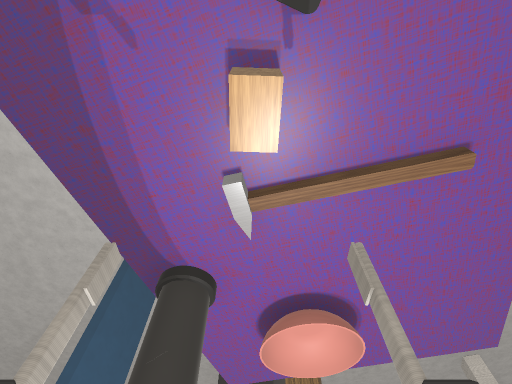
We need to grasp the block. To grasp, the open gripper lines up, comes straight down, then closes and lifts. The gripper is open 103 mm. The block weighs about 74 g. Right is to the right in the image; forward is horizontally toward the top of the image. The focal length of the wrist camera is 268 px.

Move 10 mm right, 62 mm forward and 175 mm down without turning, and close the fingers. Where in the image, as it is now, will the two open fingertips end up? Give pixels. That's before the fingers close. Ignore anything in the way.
[197, 54] and [315, 53]

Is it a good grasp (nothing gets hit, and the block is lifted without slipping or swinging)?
No
